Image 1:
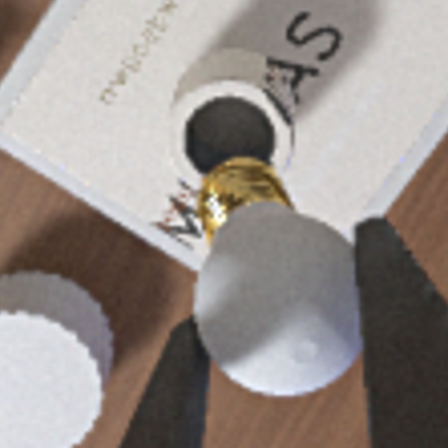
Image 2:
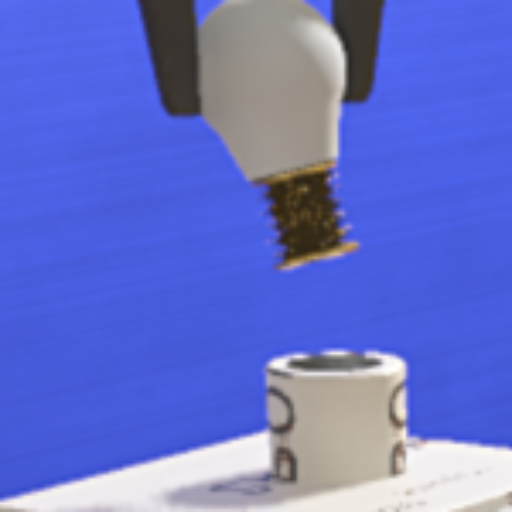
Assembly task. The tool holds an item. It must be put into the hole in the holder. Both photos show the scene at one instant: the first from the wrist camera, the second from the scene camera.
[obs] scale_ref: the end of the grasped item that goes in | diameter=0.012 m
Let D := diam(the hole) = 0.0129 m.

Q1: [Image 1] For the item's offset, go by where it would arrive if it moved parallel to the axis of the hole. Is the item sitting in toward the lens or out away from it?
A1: out
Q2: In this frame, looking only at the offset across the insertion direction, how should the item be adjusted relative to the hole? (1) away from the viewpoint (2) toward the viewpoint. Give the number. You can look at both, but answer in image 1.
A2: 2
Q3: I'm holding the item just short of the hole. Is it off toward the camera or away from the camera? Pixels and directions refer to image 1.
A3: It's off away from the camera.
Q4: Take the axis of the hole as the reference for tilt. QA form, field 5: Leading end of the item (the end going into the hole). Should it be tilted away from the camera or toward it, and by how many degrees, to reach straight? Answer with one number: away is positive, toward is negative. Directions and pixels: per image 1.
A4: 5°
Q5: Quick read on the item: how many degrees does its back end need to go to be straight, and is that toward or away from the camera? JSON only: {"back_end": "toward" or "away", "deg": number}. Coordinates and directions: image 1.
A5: {"back_end": "toward", "deg": 5}
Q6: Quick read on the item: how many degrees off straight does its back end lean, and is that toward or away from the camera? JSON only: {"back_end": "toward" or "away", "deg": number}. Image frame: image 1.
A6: {"back_end": "away", "deg": 5}
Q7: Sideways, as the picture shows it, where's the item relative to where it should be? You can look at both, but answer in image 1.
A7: Too far right
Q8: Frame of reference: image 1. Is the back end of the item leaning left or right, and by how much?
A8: Right, 14°
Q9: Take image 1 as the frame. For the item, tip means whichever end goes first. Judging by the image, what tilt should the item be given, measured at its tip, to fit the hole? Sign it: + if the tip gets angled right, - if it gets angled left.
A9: 14°
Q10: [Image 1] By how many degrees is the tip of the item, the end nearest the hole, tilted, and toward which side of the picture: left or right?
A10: 14° to the left
